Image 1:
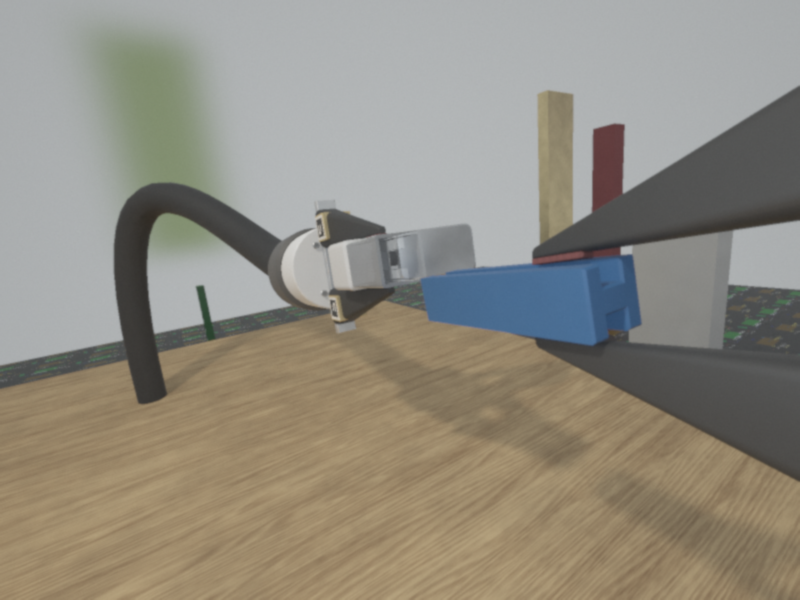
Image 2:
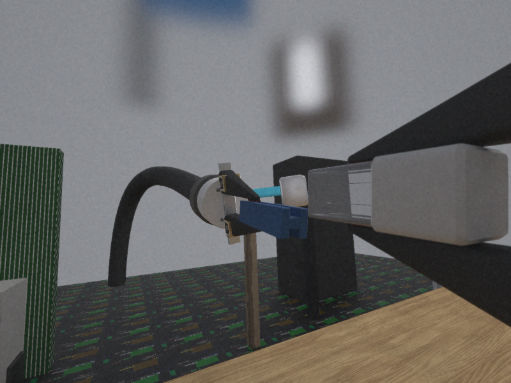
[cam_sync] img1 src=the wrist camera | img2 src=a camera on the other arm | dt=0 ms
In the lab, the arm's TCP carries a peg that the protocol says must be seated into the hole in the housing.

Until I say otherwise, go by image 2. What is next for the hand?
Swing the peg's back end 3° to the near side, pivoting on its leading end. Twist it 3° clockwise, as seen from its back end. Shift the peg 18.7 mm toward the top of the picture and 4.3 mm to the far side. Then push it straight in.

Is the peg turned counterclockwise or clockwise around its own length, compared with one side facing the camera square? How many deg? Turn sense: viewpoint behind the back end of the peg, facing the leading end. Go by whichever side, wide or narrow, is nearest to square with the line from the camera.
clockwise, 13°

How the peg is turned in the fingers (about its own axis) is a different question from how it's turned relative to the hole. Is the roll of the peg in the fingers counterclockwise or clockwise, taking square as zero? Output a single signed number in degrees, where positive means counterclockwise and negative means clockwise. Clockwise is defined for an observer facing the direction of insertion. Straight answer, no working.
+12
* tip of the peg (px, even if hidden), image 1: [441, 294]
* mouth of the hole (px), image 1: [401, 258]
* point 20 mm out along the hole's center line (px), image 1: [424, 255]
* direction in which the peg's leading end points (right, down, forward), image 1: [-0.42, -0.02, 0.91]
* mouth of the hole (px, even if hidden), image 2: [326, 193]
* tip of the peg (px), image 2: [295, 223]
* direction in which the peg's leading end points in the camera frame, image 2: [0.37, 0.02, -0.93]
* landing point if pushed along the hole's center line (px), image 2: [317, 228]
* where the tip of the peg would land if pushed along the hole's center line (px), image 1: [418, 293]

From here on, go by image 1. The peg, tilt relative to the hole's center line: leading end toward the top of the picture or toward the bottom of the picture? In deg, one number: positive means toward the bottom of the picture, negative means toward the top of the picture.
+1

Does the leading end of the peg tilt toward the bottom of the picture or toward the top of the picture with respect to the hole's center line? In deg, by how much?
down, 1°
